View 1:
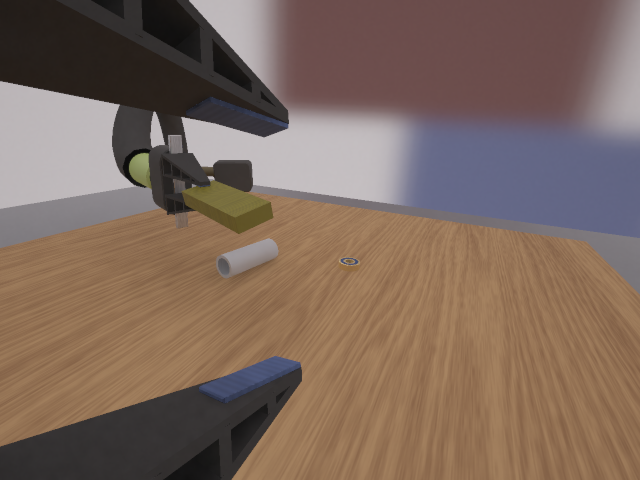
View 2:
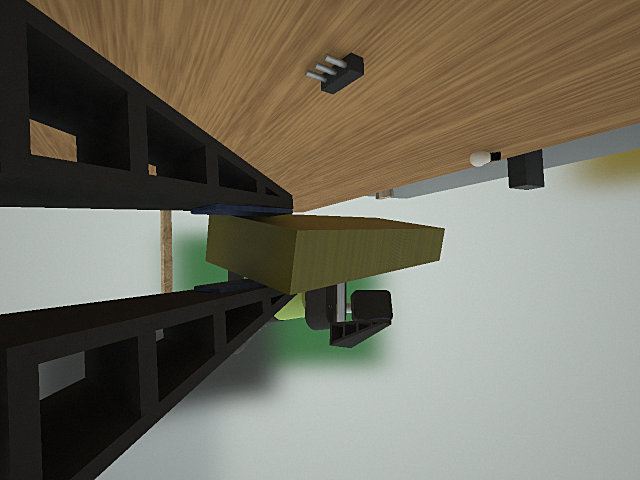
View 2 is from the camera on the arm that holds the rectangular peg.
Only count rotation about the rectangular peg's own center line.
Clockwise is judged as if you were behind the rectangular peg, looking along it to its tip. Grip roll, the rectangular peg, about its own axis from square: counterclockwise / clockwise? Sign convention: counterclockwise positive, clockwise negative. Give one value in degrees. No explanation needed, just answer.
-13
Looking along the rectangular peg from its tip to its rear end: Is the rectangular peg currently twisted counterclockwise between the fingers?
Yes
